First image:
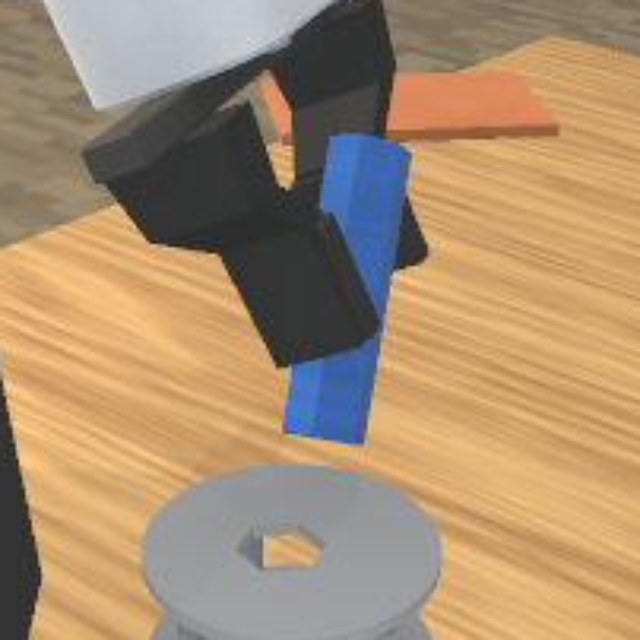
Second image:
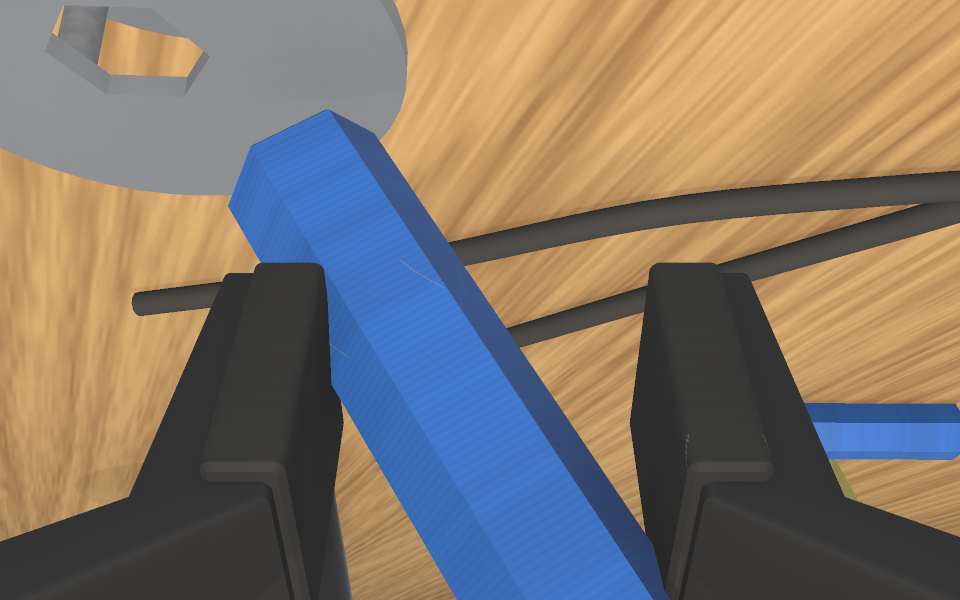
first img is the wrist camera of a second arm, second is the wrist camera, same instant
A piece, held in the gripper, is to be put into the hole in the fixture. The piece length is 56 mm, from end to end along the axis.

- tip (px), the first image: (322, 439)
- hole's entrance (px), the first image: (281, 546)
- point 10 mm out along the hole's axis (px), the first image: (281, 500)
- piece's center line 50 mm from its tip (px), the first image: (366, 176)
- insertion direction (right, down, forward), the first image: [-0.03, 0.87, 0.49]
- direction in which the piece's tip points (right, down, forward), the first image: [-0.16, 0.99, -0.02]
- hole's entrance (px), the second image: (127, 53)
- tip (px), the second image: (300, 166)
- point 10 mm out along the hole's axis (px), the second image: (112, 136)
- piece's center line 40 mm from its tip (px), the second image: (514, 506)
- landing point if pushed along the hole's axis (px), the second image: (309, 63)
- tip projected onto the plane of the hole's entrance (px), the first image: (321, 494)
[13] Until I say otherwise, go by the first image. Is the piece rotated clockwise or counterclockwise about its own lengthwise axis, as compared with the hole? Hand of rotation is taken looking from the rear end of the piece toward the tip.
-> counterclockwise
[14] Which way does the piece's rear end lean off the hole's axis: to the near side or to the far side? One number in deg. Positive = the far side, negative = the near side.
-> 30
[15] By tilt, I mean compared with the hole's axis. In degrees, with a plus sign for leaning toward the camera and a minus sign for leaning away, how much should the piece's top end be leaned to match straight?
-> +30°
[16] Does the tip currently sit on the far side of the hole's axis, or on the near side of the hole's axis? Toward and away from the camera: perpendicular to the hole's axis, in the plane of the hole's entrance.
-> far side
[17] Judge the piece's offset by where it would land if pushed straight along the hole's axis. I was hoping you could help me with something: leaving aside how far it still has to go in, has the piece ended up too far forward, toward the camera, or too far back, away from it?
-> back
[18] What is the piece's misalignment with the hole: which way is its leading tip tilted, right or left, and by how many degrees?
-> Left, 9 degrees
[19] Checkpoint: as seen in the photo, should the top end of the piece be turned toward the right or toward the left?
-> left
